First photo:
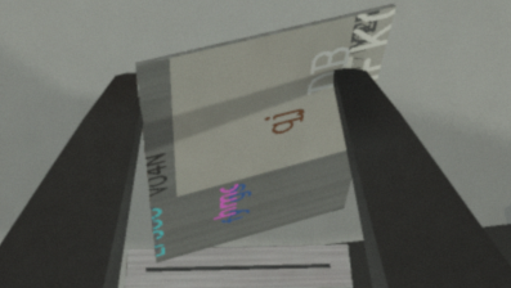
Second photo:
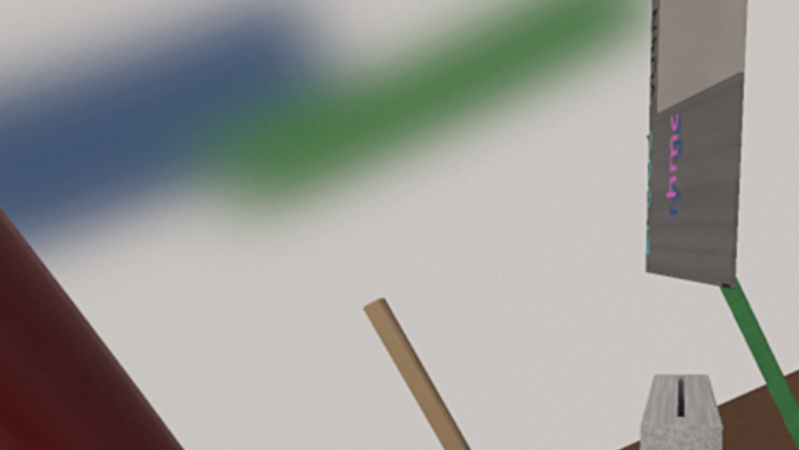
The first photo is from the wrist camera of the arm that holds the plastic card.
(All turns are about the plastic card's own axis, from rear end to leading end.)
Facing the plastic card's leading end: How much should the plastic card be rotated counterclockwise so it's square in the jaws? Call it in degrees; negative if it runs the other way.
17
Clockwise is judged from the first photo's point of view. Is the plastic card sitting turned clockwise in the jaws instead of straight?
no
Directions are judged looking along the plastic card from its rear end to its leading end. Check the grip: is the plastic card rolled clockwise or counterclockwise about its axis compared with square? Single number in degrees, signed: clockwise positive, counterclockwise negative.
-17
